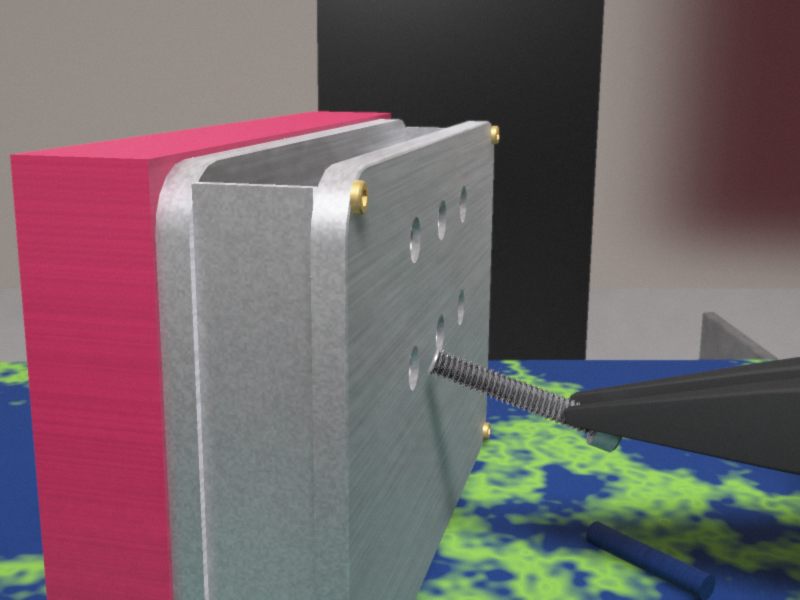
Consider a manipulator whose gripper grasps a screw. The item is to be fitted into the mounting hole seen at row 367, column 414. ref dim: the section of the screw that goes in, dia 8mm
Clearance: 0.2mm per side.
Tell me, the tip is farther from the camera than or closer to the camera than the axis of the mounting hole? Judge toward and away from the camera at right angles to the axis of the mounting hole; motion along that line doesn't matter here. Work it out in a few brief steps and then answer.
Tip at (432, 361), mounting hole at (414, 367)
Gap along the axis ≈ 2.4 mm
Pushed straight in, it lands at (423, 360)
Its miss has a component of 9.2 px farther from the camera
Scale that way ≈ 0.77 px/mm
Offset = 9.2 / 0.77 = 11.9 mm
Answer: farther
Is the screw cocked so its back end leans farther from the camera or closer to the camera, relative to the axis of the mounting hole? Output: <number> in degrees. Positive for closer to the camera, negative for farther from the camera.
-14
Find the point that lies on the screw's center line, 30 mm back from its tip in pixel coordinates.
(533, 399)
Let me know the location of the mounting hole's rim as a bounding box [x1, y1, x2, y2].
[410, 352, 417, 383]
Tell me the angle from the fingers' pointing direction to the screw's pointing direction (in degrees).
26°
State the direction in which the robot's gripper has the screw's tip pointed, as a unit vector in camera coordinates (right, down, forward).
[-0.93, -0.36, 0.00]
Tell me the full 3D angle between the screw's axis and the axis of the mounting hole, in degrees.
21°
